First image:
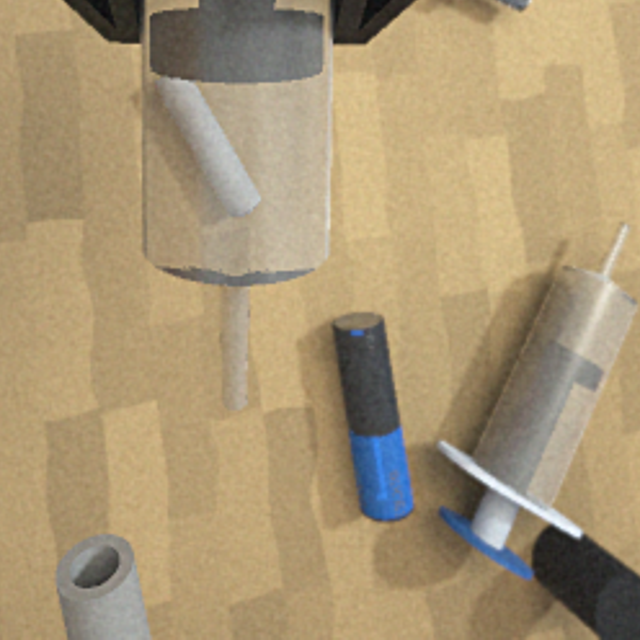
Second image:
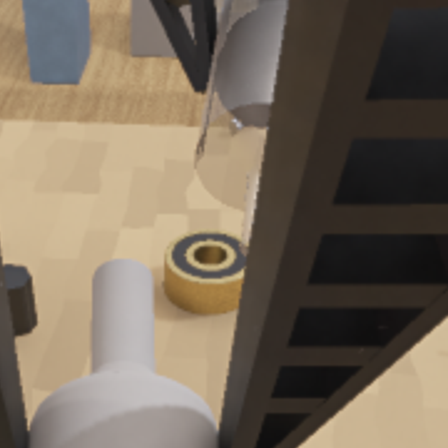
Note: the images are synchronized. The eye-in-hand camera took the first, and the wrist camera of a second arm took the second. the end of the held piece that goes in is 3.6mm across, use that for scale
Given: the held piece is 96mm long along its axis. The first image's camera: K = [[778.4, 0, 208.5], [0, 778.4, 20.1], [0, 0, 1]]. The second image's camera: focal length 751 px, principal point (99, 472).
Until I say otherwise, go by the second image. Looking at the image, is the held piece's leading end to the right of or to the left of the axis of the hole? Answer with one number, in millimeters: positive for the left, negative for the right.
-19

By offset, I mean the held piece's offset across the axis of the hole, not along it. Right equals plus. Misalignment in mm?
19 mm

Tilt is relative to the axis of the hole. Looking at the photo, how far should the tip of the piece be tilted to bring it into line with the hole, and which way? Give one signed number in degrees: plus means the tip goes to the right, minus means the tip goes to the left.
10°

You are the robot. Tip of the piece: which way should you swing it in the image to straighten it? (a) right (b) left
a

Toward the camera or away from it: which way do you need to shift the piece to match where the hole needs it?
Toward

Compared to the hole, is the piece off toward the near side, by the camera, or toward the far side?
Toward the far side, 6 mm.

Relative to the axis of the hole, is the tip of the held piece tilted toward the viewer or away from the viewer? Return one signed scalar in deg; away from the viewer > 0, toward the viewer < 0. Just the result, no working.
0
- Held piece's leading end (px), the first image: (234, 403)
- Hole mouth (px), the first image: (94, 565)
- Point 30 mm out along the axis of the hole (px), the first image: (40, 309)
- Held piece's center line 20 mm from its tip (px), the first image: (235, 240)
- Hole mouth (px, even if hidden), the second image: (122, 280)
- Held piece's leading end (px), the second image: (249, 249)
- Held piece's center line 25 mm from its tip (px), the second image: (263, 139)
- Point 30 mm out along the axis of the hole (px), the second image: (122, 140)
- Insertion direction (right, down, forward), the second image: [-0.01, 0.88, -0.48]
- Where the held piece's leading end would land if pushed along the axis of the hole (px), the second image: (254, 298)
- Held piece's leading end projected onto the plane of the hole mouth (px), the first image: (247, 476)
